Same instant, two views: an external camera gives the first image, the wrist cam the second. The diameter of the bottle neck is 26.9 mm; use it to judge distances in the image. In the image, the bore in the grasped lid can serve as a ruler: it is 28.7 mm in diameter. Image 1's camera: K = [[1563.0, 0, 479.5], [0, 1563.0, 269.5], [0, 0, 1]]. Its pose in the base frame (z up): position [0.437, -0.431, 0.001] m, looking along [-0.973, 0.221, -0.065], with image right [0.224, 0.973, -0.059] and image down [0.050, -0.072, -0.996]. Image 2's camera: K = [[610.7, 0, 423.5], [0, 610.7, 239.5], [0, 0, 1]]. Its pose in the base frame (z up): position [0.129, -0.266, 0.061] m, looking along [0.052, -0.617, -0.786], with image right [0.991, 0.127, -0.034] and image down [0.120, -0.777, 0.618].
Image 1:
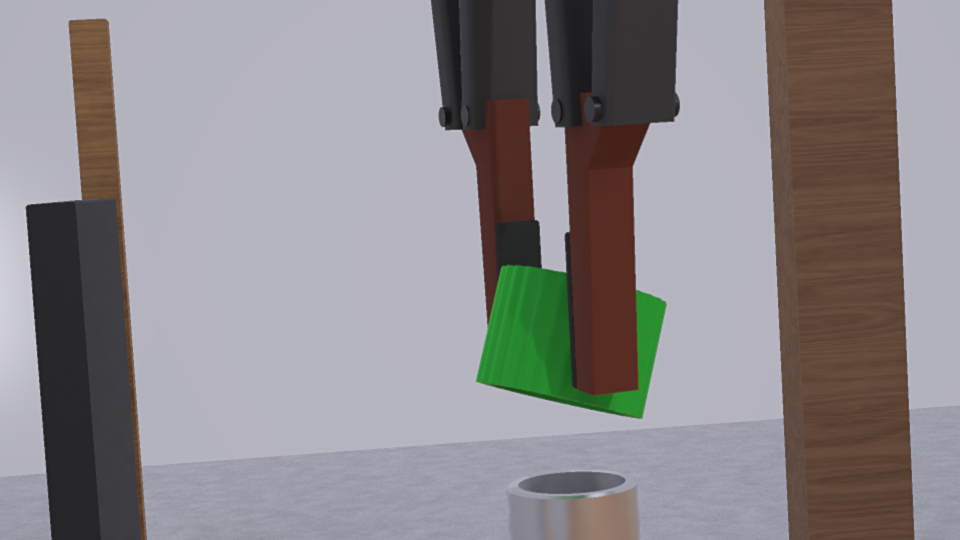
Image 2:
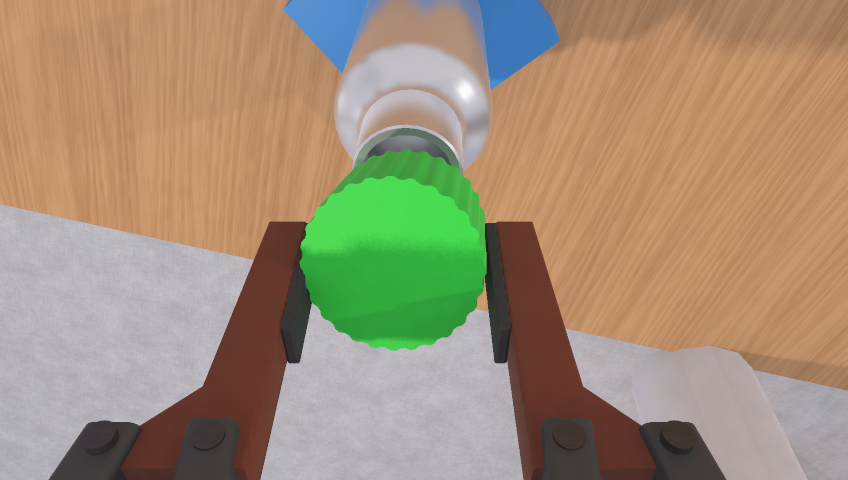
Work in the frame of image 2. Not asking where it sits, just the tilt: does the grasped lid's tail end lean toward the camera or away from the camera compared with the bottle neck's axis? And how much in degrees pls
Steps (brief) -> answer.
If it were straight, the grasped lid would be seen about 37° from end-on
It's seen about 20° from end-on
Its tail end leans 37 - 20 = 17° toward the camera, so its leading end points away from the camera
Final answer: toward, 17 degrees
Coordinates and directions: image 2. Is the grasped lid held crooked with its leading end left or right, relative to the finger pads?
right
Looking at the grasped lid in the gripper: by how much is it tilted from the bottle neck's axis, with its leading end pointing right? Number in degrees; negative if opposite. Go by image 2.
5
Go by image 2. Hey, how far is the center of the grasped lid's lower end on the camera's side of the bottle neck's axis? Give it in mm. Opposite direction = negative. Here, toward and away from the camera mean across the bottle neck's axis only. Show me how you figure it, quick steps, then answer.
Image 2: leading end at [407, 226], bottle neck at [407, 176]
Image 1: leading end at [558, 400], bottle neck at [571, 482]
Let g be the gap along the axis, d the offset away from image 2's camera, and s the offset to the right in image 2
s ≈ 1.1 mm
In image 2 it looks 11.1 mm out along the axis: 0.54 g + 0.84 d - 0.01 s = 11.1
In image 1 it looks 16.7 mm out along the axis: 0.98 g - 0.06 d - 0.19 s = 16.7
Solving: g = 17.4 mm, d = 2.1 mm
Final answer: -2.1
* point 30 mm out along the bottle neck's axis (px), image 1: [563, 337]
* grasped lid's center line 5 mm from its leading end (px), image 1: [563, 376]
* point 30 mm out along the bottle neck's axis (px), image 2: [399, 255]
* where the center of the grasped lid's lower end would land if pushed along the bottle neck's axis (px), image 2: [411, 183]
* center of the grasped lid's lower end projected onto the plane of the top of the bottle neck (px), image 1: [563, 484]
